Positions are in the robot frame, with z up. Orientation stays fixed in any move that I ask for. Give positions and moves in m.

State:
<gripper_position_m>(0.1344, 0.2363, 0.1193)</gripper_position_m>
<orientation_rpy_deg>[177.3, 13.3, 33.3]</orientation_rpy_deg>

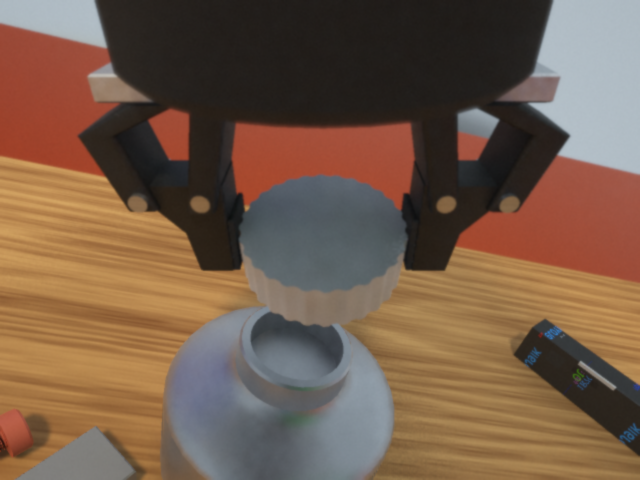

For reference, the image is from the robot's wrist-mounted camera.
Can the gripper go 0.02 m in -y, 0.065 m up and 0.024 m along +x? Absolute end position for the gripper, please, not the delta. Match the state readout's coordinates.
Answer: (0.1584, 0.2163, 0.1843)
